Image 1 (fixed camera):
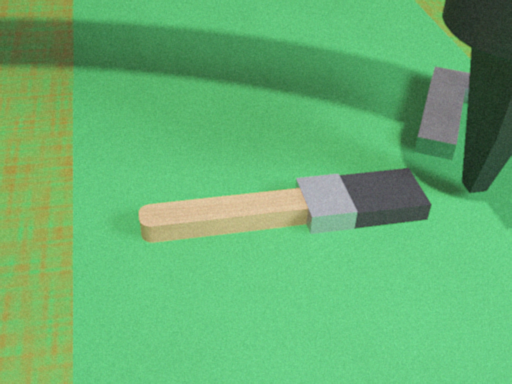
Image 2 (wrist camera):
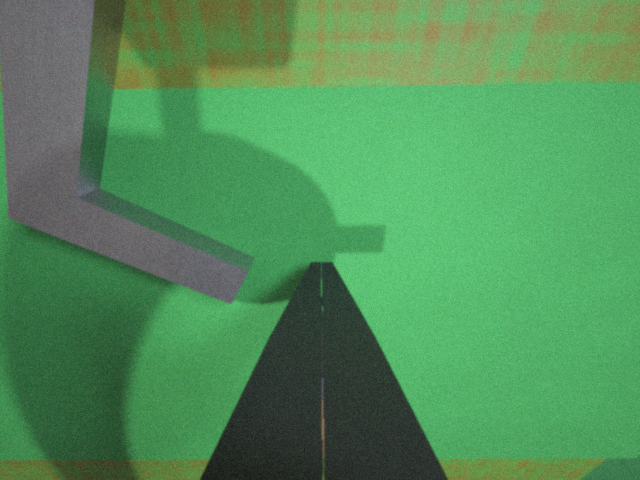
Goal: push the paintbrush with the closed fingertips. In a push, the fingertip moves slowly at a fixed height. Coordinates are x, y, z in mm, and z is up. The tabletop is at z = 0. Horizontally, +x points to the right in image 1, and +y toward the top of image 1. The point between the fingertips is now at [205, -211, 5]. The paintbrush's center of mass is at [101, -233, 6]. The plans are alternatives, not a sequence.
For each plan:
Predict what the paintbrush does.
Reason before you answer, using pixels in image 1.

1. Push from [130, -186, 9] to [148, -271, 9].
Center of mass: [303, 205]
Path: [345, 155] to [396, 252]
Looking along the push, its line passes 38 mm left of the center of mass.
Pushing on the left turns it clockwise.
Answer: It slides, and turns clockwise by about 40° (seen from above).

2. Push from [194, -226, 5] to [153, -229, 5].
Center of mass: [303, 205]
Path: [459, 203] to [392, 205]
The line of the push goes through the center of mass.
That leaves almost no lever to turn it.
Answer: It slides along with almost no turn.

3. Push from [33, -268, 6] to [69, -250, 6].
Center of mass: [303, 205]
Path: [179, 246] to [247, 224]
Looking along the push, its line passes 1 mm right of the center of mass.
That leaves almost no lever to turn it.
Answer: It slides along with almost no turn.

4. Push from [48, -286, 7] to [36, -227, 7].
Center of mass: [303, 205]
Path: [205, 270] to [190, 195]
Looking along the push, its line passes 63 mm left of the center of mass.
Pushing on the left turns it clockwise.
Answer: It slides, and turns clockwise by about 20° (seen from above).

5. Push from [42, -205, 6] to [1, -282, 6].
Center of mass: [303, 205]
Path: [202, 173] to [113, 263]
Looking along the push, its line passes 65 mm right of the center of mass.
Pushing on the right turns it counterclockwise.
Answer: It slides, and turns counterclockwise by about 15° (seen from above).

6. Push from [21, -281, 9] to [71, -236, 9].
Center of mass: [303, 205]
Path: [152, 258] to [250, 204]
Looking along the push, its line passes 18 mm left of the center of mass.
Pushing on the left turns it clockwise.
Answer: It slides, and turns clockwise by about 15° (seen from above).

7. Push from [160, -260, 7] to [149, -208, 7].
Center of mass: [303, 205]
Path: [414, 241] to [379, 181]
Looking along the push, its line passes 52 mm right of the center of mass.
Pushing on the right turns it counterclockwise.
Answer: It slides, and turns counterclockwise by about 20° (seen from above).

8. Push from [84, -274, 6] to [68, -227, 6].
Center of mass: [303, 205]
Path: [275, 255] to [246, 197]
Looking along the push, its line passes 29 mm left of the center of mass.
Pushing on the left turns it clockwise.
Answer: It slides, and turns clockwise by about 20° (seen from above).
